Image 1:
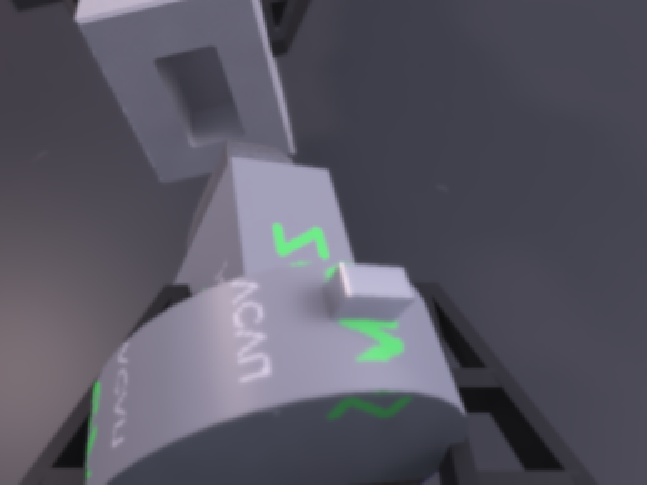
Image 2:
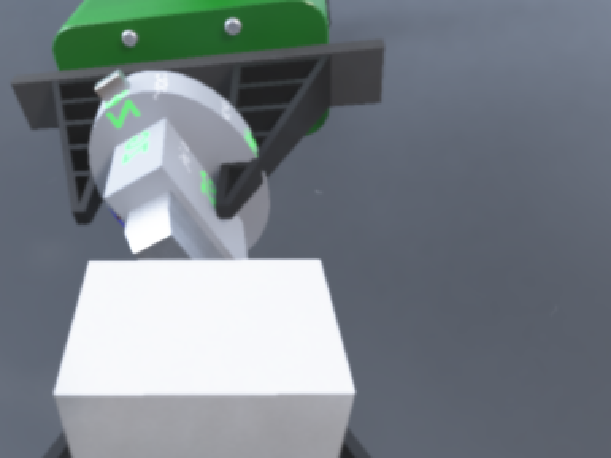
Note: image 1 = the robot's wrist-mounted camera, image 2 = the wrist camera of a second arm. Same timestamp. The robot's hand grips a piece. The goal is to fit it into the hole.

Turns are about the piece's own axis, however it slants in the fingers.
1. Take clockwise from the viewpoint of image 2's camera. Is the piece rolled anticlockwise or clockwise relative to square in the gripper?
Anticlockwise

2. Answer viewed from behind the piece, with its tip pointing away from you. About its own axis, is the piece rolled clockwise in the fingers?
Yes

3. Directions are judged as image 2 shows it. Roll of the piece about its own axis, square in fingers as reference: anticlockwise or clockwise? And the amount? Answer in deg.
23 degrees anticlockwise
